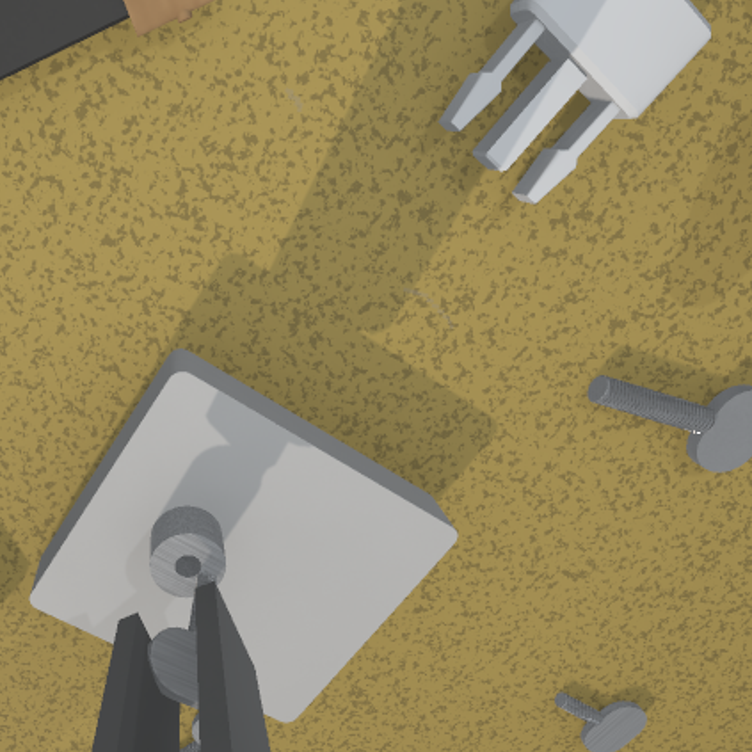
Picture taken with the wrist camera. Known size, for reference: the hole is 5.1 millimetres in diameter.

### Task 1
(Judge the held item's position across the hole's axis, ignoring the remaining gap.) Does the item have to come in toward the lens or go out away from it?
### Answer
in
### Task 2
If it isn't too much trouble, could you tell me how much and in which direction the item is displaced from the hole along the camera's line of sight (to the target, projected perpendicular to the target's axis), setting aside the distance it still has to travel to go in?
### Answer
2.4 mm away from the camera
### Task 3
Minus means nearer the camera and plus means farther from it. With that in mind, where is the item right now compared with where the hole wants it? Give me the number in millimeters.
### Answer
+2.4 mm
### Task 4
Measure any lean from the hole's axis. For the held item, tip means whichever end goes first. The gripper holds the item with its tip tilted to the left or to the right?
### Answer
The tip is tilted to the right.
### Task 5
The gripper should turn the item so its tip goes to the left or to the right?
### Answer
So the tip goes to the left.
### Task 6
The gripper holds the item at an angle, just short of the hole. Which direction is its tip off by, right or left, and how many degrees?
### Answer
Right, 11 degrees
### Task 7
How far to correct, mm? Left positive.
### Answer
3.4 mm
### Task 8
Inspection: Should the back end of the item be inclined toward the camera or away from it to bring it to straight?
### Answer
The back end should be inclined 18° toward the camera.
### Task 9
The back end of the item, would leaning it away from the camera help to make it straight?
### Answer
No
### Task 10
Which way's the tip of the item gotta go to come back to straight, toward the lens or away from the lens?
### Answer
Away
